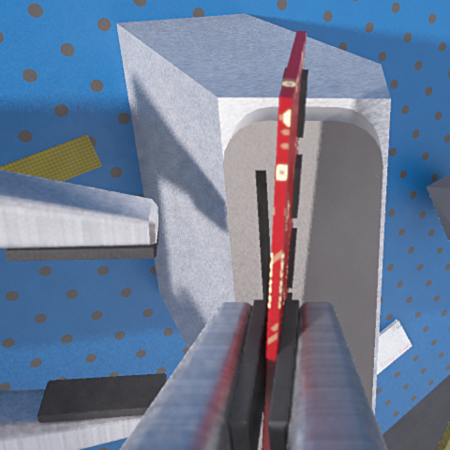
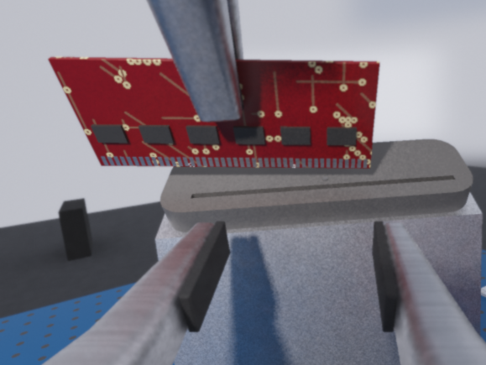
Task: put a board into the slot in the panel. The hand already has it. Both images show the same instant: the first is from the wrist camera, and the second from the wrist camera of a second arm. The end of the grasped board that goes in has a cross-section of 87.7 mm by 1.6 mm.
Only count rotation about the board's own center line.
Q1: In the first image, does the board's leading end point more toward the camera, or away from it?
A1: away
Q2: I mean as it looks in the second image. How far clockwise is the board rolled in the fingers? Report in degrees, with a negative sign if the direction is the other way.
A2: 5
